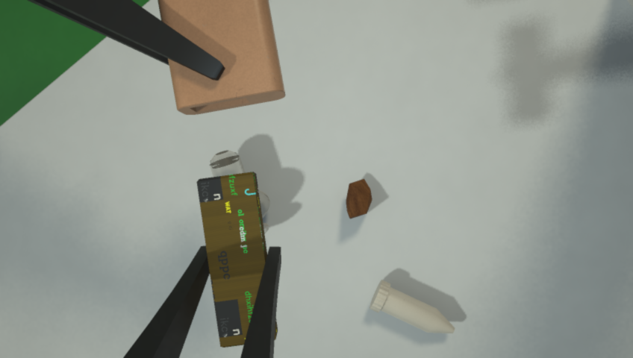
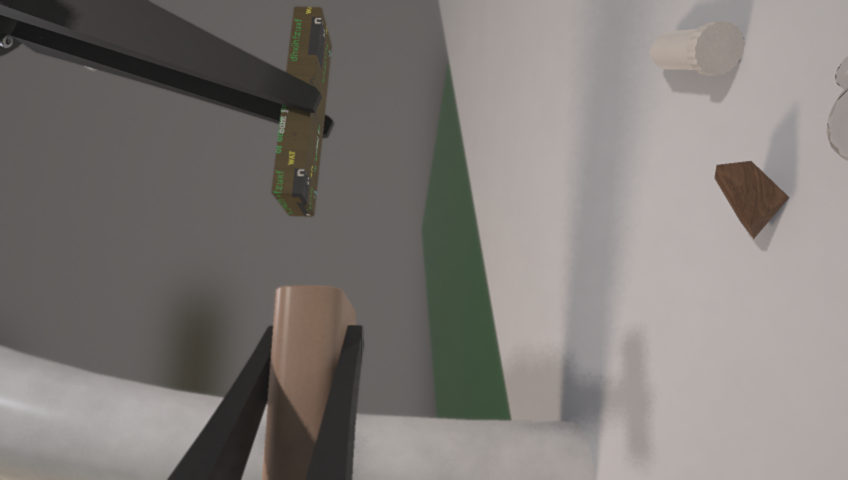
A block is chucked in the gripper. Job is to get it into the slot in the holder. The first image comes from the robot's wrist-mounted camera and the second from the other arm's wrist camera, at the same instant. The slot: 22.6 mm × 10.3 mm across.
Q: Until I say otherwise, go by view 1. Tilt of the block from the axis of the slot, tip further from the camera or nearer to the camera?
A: nearer
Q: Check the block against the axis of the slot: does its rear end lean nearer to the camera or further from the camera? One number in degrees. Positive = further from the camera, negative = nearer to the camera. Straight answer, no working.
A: +3
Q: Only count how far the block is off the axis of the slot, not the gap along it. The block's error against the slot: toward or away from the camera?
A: Toward
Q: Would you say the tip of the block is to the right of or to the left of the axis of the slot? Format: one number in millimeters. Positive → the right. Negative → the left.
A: -2.3
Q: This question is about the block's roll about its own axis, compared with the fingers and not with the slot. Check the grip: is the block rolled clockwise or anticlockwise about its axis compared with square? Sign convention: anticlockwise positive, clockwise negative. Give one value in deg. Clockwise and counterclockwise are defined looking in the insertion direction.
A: -1
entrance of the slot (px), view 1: (220, 105)
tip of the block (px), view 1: (226, 175)
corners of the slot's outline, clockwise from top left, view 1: (189, 108), (245, 98), (249, 102), (196, 112)
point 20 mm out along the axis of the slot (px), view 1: (229, 153)
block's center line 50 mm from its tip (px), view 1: (244, 301)
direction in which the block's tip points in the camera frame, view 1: [-0.13, -0.99, -0.04]
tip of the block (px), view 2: (293, 207)
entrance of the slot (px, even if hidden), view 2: (314, 298)
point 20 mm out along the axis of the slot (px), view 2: (317, 234)
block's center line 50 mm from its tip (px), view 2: (309, 65)
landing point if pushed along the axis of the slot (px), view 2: (287, 297)
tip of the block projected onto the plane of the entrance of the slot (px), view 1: (213, 102)
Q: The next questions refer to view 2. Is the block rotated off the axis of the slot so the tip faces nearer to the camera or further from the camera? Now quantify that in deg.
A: further, 3°
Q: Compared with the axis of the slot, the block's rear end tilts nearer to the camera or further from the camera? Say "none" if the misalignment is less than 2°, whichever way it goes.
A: nearer
